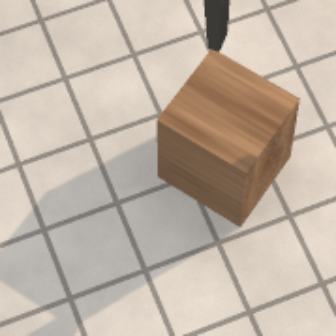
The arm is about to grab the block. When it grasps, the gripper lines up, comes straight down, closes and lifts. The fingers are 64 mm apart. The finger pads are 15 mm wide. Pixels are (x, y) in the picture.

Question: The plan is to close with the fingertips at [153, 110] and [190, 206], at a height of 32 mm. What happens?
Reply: It slips out as the fingers close.
